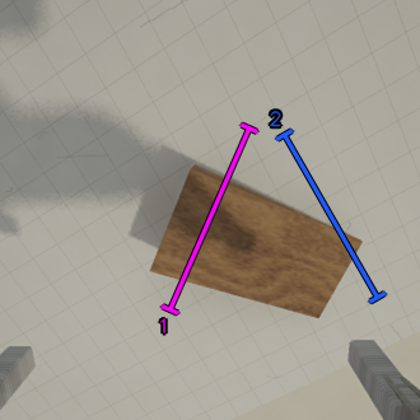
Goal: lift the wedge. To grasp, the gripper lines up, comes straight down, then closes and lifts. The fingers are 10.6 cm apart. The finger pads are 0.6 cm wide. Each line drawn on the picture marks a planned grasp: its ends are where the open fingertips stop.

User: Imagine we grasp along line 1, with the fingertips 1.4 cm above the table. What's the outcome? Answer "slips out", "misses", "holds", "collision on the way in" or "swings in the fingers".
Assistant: holds
